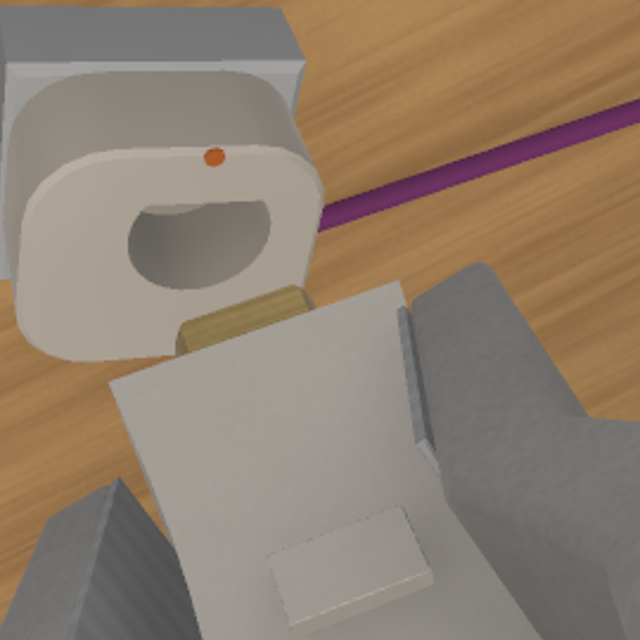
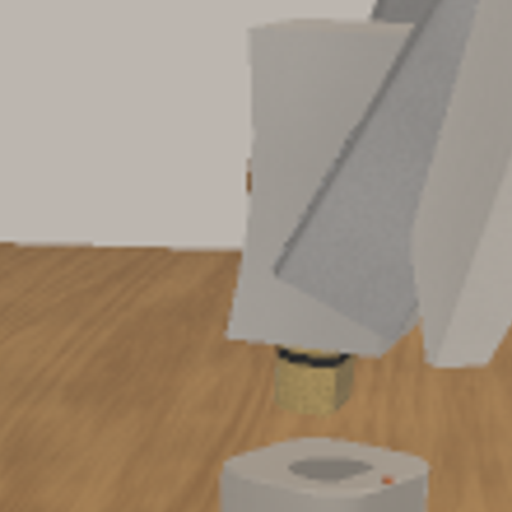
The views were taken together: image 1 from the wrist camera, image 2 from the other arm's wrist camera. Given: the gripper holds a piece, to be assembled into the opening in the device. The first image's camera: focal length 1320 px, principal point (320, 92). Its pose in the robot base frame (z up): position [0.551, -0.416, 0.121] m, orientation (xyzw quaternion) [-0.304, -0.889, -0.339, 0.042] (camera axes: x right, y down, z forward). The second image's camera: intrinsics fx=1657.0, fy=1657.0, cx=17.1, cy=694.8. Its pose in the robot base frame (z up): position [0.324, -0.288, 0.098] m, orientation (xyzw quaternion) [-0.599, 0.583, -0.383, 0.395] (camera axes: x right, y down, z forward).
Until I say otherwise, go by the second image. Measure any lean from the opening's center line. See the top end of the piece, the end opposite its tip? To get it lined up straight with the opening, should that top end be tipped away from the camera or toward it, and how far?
Away from the camera, 2 degrees.
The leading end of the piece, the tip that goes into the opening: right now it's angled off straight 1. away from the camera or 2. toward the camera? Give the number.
1
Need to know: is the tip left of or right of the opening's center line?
Left
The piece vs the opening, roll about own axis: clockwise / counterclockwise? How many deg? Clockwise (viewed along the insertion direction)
19° counterclockwise
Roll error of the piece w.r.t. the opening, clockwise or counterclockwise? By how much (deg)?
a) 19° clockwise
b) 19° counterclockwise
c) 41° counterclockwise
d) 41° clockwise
b
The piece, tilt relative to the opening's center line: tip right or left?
Left
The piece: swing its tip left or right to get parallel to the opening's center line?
Right
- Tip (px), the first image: (245, 330)
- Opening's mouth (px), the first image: (200, 236)
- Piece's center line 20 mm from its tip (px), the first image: (309, 496)
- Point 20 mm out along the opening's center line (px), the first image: (248, 387)
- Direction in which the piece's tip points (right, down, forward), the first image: [-0.31, -0.54, 0.78]
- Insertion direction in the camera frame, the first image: [-0.28, -0.58, 0.77]
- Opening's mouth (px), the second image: (334, 469)
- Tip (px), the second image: (317, 403)
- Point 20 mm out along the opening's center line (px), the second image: (343, 345)
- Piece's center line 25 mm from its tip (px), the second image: (332, 243)
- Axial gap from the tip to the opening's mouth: 10.7 mm
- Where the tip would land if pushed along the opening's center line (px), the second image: (312, 469)
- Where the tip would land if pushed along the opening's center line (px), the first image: (220, 254)
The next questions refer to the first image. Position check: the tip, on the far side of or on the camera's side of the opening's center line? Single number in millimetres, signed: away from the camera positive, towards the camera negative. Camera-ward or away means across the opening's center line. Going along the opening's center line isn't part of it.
3.3
